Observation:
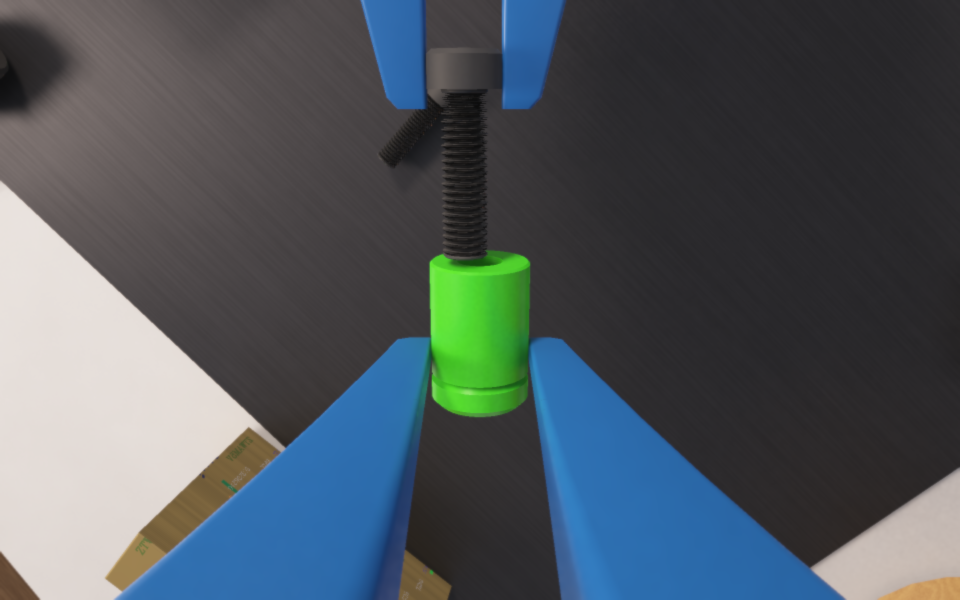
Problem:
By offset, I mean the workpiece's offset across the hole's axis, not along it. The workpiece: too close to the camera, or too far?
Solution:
Too close
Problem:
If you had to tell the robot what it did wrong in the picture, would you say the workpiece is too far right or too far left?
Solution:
I'd say it's too far left.
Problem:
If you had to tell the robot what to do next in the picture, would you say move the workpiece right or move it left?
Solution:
I'd say move it right.
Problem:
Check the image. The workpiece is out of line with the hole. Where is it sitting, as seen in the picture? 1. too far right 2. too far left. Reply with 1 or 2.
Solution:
2
